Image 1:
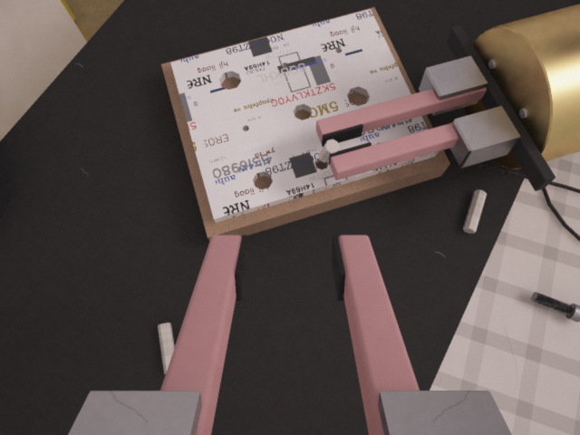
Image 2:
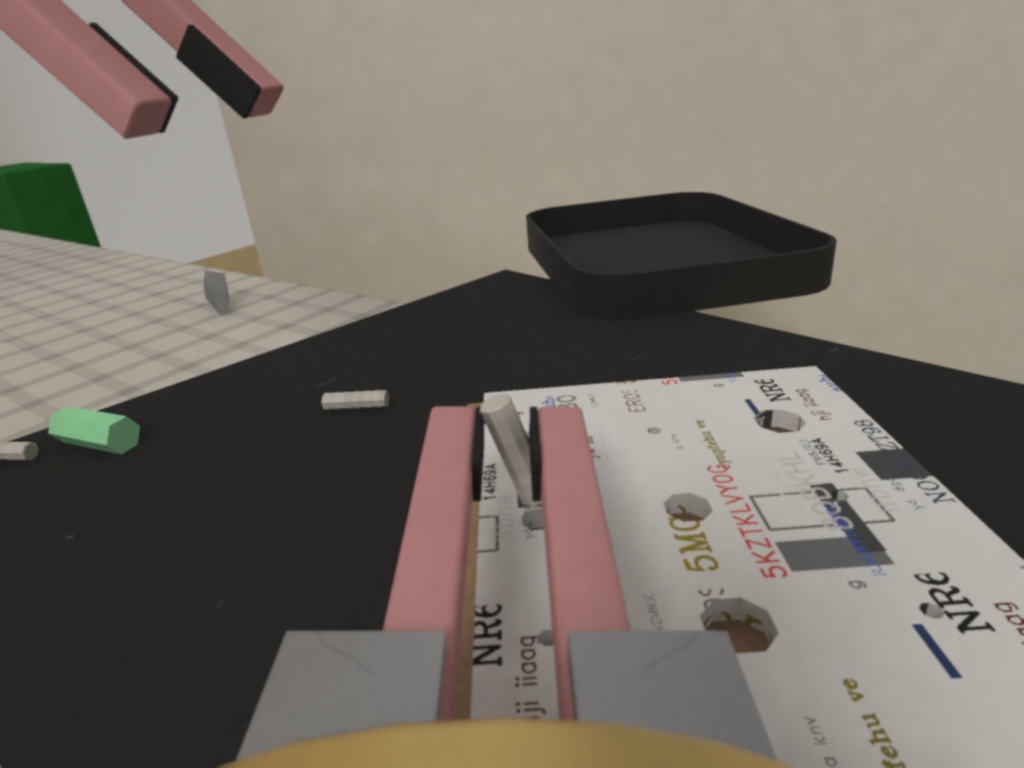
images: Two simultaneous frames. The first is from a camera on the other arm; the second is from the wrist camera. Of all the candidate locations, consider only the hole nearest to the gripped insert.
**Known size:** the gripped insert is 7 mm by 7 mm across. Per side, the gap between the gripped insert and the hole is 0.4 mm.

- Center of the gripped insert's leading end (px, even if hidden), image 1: (324, 156)
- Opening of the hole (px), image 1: (321, 162)
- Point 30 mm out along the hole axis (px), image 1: (325, 137)
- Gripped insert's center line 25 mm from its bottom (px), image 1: (331, 147)
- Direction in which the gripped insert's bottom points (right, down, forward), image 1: [-0.06, 0.06, 1.00]
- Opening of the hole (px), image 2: (537, 518)
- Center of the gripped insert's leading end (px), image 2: (536, 497)
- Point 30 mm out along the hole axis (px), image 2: (529, 410)
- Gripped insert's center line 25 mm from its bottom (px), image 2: (498, 410)
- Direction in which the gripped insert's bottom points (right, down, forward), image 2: [0.36, 0.84, 0.40]
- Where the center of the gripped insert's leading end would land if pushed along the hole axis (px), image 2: (538, 521)
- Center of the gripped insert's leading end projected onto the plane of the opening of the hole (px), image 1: (323, 162)

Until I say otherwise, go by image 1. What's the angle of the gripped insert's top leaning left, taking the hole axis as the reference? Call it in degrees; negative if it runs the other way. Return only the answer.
-6

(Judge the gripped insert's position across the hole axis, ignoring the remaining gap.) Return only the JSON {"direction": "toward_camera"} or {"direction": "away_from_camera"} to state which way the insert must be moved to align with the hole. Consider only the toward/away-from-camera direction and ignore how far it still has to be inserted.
{"direction": "toward_camera"}

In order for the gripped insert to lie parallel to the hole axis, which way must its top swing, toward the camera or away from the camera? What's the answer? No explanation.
Away

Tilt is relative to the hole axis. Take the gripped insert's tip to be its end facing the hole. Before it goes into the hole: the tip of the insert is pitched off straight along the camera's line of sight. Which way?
Away from the lens
